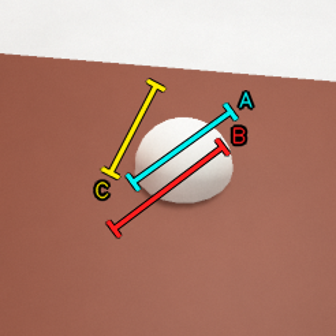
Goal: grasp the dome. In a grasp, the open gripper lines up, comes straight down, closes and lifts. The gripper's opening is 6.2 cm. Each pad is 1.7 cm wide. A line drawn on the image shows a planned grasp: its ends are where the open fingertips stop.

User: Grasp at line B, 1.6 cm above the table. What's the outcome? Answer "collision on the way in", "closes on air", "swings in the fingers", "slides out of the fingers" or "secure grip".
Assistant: collision on the way in
